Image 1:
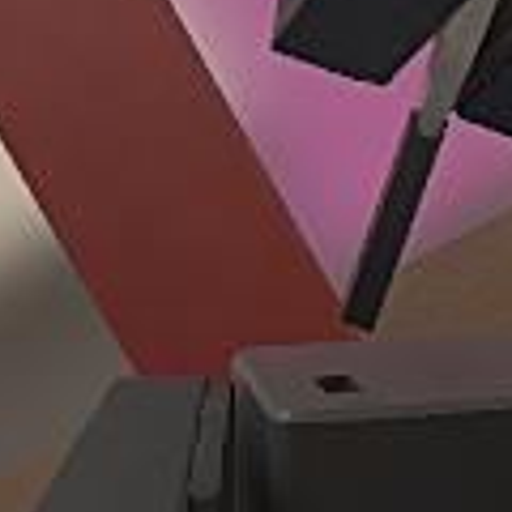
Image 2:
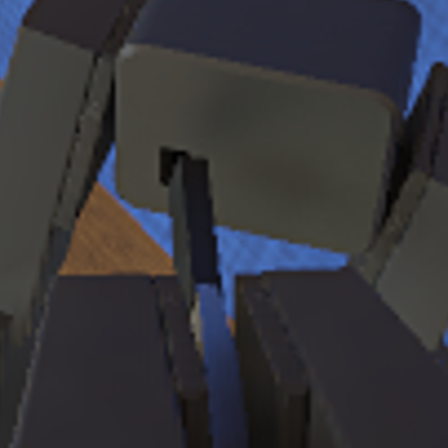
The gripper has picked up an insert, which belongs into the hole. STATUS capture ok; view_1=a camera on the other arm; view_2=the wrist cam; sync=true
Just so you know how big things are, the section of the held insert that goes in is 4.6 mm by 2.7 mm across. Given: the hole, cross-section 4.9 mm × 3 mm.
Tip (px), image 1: (354, 322)
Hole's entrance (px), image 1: (337, 384)
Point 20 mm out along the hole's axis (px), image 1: (337, 122)
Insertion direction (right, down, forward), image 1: [0.01, 0.99, 0.15]
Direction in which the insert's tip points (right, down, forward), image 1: [-0.33, 0.94, 0.11]
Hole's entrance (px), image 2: (174, 168)
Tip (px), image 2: (186, 173)
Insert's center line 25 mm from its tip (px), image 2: (208, 390)
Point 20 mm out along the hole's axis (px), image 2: (110, 315)
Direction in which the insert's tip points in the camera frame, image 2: [-0.03, -0.65, 0.76]
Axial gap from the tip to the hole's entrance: 4 mm
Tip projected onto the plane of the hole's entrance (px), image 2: (198, 146)
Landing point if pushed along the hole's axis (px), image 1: (354, 371)
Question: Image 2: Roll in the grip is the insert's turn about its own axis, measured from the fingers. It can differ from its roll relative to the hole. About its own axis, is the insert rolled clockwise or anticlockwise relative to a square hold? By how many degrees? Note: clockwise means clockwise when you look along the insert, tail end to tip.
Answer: Hard to tell from this view: probably between 24.0° clockwise and 7.0° anticlockwise. I'd look again from closer, or from another side.
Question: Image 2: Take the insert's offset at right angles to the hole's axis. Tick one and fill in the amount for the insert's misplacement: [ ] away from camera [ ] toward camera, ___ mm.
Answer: Toward camera, 4 mm
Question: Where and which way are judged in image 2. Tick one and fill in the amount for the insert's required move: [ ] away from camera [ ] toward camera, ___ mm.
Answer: Away from camera, 4 mm
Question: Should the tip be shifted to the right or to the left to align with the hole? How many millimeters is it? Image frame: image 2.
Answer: Left, 1 mm
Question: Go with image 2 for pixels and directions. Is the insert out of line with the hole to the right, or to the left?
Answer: right
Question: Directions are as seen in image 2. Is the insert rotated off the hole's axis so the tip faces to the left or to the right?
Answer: Left
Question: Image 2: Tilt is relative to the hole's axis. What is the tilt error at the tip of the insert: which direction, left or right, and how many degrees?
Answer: Left, 19.6°
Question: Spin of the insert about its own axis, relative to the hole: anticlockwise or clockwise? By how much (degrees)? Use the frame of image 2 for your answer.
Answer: Unclear from this view: somewhere between 32.0° clockwise and 1.0° clockwise. I'd look again from closer, or from another side.
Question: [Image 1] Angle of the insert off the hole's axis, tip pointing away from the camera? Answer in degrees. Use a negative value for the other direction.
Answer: -3.2
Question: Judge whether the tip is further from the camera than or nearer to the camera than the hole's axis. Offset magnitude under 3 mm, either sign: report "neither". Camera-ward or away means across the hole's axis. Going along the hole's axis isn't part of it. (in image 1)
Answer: Further
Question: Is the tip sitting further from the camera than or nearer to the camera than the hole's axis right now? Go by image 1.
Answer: Further
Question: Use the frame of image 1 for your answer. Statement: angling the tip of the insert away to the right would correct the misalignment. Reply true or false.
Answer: true
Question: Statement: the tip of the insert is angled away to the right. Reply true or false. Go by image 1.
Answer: false
